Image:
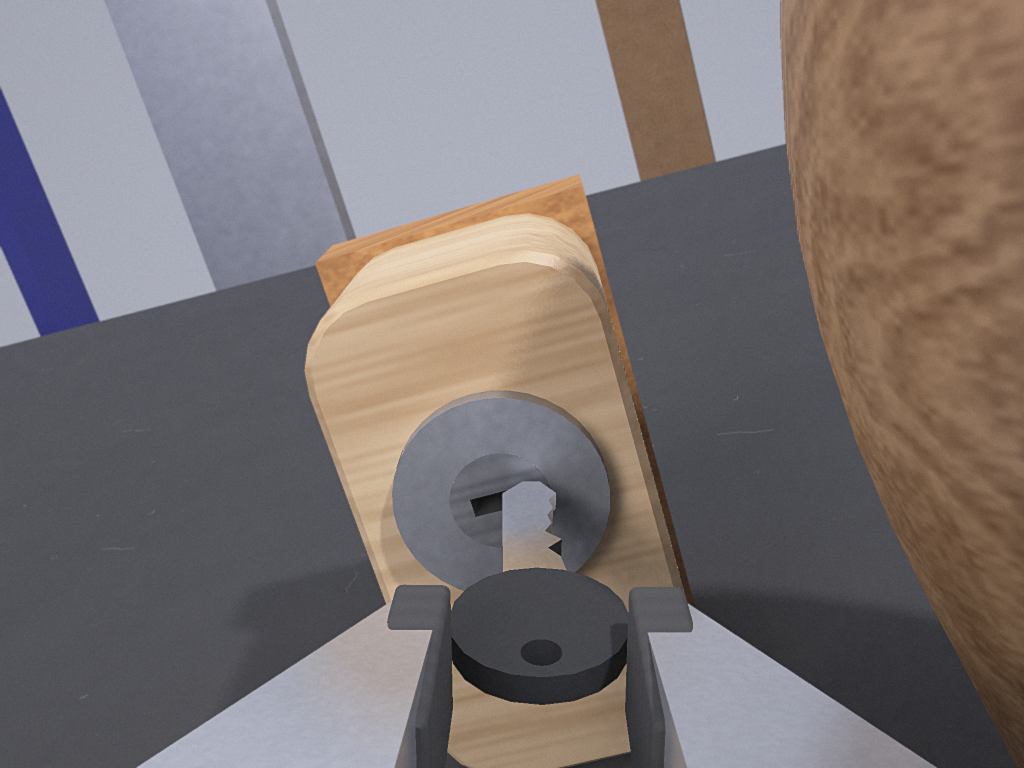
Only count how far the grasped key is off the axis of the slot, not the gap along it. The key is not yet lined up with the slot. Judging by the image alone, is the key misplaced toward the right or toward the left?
Toward the right

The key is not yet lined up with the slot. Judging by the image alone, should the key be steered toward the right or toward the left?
Toward the left

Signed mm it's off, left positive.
-4 mm

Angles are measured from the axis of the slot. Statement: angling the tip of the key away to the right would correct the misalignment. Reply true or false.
true

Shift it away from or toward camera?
Away

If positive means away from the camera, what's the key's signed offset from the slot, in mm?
-3 mm

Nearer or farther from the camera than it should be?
nearer

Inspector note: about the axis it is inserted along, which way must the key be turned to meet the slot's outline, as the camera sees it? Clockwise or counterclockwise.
counterclockwise

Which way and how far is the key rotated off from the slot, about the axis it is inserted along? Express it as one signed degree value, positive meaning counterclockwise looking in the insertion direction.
-16.0°

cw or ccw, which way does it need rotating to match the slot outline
ccw

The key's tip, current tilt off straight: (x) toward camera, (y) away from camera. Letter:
x

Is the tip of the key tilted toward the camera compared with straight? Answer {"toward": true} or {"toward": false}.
{"toward": true}

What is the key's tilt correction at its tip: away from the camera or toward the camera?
The tip needs 4.8° away from the camera.
